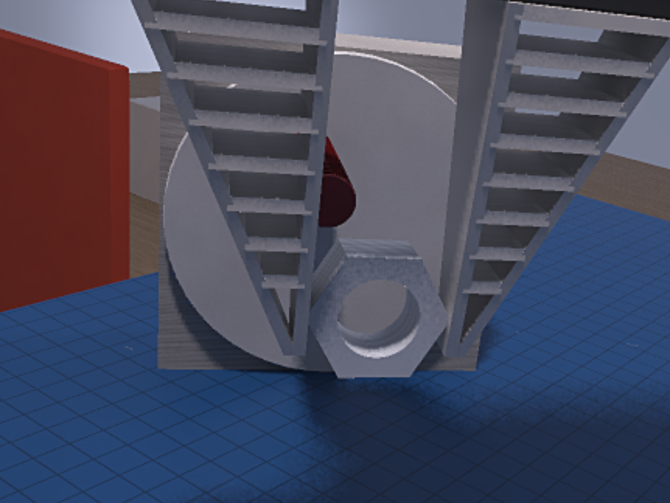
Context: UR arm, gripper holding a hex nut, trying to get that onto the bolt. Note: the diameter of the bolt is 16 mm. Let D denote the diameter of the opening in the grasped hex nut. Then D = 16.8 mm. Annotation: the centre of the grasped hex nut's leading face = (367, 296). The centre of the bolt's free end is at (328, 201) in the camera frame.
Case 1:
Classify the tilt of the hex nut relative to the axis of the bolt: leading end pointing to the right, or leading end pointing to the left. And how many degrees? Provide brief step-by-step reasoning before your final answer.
Leading end at (367, 296)
10 mm back along its center line: (376, 312)
If it were straight, that would be at (375, 315)
The difference has a component of 1.9 px to the right
At about 4.92 px/mm, that's 1.9 / 4.92 = 0.4 mm
Its rear end leans asin(0.4 / 10) = 2° that way, so its leading end points to the left
Answer: 2° left
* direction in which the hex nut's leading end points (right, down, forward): [-0.26, -0.33, 0.91]
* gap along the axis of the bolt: 66.3 mm
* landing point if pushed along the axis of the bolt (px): (331, 203)
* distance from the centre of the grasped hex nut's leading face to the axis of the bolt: 0.9 mm
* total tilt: 4°
